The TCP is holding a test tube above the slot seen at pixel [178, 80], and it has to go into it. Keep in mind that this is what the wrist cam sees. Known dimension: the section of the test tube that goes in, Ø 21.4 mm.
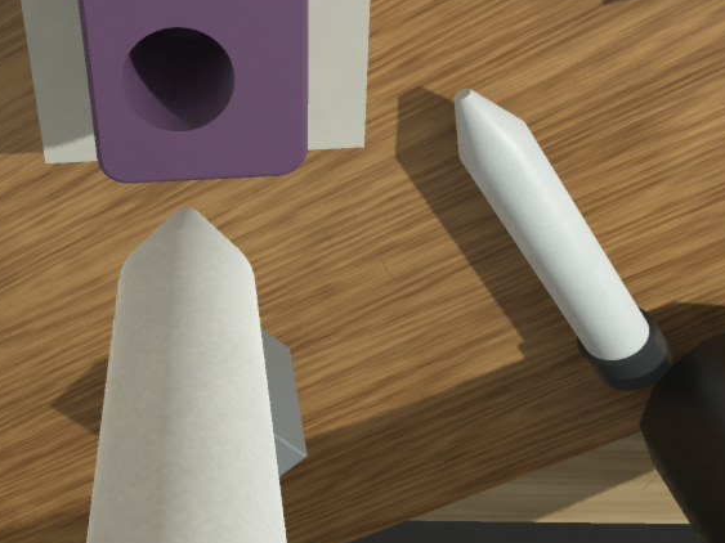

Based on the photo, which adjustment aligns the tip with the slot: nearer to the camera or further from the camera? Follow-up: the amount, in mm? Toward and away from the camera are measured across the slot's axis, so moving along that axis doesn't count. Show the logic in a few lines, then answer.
Tip at (186, 220), slot at (178, 80)
Gap along the axis ≈ 31.4 mm
Pushed straight in, it lands at (186, 139)
Its miss has a component of 58.8 px further from the camera
Scale that way ≈ 4.34 px/mm
Offset = 58.8 / 4.34 = 13.5 mm
=> 13.5 mm nearer
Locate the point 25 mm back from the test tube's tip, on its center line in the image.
(186, 310)
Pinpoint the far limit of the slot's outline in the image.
(177, 131)
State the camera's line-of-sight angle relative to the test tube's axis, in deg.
33
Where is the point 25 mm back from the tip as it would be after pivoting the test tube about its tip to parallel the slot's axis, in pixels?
(186, 310)
